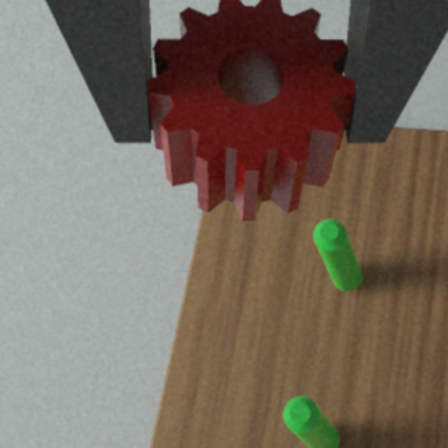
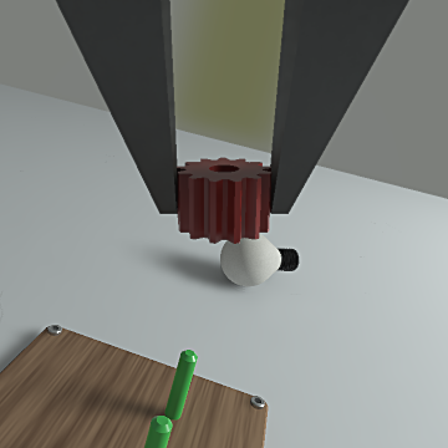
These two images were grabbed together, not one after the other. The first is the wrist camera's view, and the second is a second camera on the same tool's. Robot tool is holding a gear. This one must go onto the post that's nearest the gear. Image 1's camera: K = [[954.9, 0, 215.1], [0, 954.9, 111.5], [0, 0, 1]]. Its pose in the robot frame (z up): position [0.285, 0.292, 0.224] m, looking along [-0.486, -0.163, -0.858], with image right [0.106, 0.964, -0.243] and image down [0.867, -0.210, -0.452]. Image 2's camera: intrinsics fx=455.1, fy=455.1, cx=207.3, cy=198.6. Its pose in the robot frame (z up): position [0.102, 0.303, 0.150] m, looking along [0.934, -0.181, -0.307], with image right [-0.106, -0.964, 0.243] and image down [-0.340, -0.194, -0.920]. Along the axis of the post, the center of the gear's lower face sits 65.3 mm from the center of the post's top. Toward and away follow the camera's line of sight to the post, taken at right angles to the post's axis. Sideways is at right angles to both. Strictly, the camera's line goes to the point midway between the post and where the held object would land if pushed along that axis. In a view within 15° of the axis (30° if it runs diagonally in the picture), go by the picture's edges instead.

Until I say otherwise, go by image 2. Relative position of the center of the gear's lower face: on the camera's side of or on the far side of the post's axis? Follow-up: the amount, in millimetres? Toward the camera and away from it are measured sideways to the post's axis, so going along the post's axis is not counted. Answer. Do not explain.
far side, 9 mm
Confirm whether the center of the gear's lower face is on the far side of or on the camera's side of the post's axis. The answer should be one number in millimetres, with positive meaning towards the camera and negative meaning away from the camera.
-9
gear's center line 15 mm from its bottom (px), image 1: (250, 83)
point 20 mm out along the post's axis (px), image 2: (176, 369)
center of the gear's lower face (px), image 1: (247, 134)
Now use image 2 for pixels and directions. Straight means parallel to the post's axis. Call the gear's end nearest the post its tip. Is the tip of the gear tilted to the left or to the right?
The tip is tilted to the right.
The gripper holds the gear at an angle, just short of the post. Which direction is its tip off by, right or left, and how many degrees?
Right, 14 degrees
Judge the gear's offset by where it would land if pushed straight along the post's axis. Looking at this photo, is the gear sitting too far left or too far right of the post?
It's sitting too far right.
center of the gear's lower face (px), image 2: (223, 225)
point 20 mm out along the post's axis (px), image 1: (313, 195)
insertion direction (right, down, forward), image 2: [-0.24, 0.92, 0.31]
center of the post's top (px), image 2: (162, 420)
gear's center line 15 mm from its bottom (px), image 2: (224, 175)
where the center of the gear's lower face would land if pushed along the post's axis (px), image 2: (173, 401)
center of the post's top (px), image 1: (329, 232)
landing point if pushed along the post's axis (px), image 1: (316, 273)
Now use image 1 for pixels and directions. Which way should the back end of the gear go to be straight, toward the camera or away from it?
Away from the camera, by 5°.
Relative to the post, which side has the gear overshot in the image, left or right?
Left
